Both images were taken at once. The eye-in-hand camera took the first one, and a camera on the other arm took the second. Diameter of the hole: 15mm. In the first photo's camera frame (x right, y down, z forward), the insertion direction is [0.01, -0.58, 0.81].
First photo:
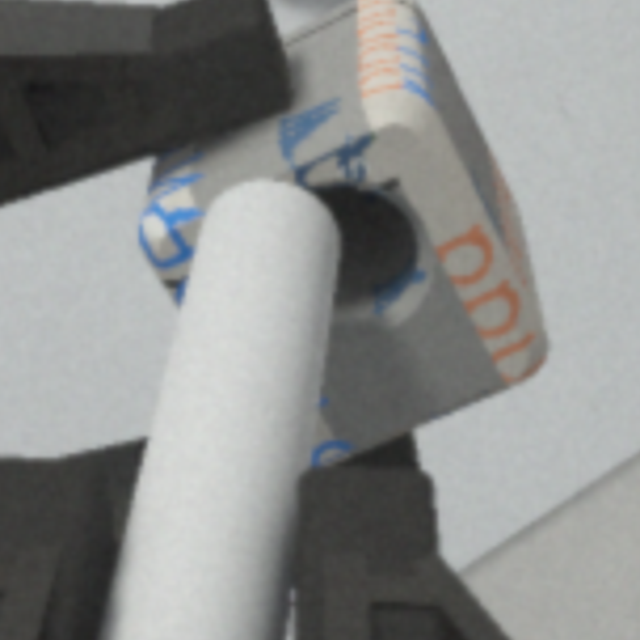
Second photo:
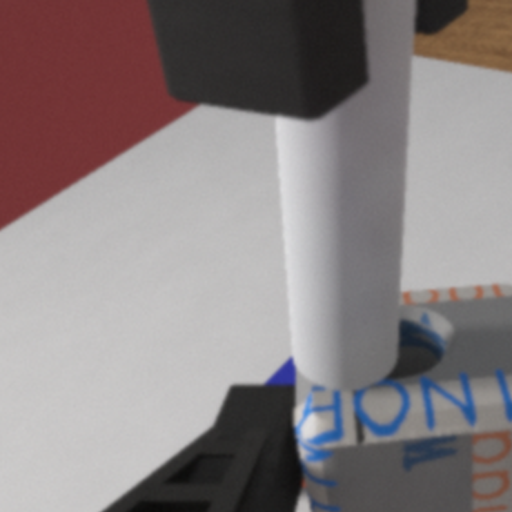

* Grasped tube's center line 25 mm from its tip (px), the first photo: [240, 399]

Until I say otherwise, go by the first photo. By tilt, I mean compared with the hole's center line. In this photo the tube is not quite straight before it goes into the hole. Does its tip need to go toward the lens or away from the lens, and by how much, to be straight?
Away from the lens, 8°

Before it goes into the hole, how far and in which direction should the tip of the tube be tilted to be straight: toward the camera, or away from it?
8° away from the camera

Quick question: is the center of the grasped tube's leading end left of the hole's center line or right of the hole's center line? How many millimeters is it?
7.4 mm left

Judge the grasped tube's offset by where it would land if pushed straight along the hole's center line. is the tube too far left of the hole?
yes

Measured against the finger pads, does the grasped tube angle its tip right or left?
Right
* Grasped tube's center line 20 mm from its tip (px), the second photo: [344, 234]
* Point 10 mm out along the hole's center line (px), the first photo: [345, 311]
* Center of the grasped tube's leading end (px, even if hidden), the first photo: [271, 235]
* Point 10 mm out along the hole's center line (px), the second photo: [387, 278]
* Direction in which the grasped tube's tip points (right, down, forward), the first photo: [0.09, -0.68, 0.73]

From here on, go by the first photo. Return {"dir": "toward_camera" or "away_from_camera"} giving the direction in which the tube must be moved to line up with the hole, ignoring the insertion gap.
{"dir": "away_from_camera"}

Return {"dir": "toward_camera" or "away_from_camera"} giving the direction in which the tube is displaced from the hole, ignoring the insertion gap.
{"dir": "toward_camera"}
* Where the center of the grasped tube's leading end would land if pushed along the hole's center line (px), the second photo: [346, 364]

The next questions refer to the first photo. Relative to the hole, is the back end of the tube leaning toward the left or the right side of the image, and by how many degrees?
Toward the left side, 4 degrees

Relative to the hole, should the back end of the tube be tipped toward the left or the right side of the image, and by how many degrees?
Toward the right side, 4 degrees
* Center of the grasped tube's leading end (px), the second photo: [345, 357]
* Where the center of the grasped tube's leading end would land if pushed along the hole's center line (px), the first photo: [271, 230]
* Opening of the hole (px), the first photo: [344, 262]
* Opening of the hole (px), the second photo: [391, 339]
